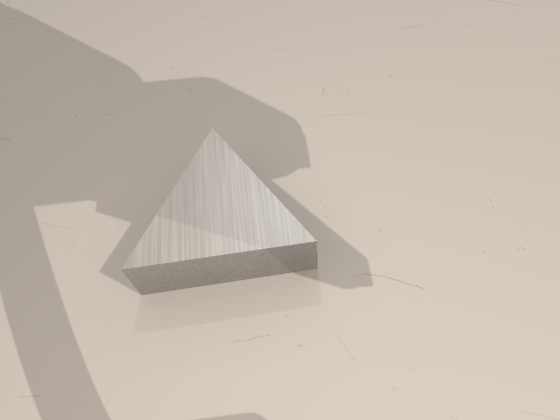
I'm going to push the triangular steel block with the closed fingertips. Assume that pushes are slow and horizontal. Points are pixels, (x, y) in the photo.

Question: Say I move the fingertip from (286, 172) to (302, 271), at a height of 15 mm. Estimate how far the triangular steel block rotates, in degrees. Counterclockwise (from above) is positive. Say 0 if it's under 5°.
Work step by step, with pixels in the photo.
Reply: In the photo, it goes mostly down.
The center of mass is at (223, 223). Projected to the push's height, it's at (220, 217).
The push's line passes right of the center of mass.
Pushing down, right of the center of mass, turns it clockwise.
Answer: -20
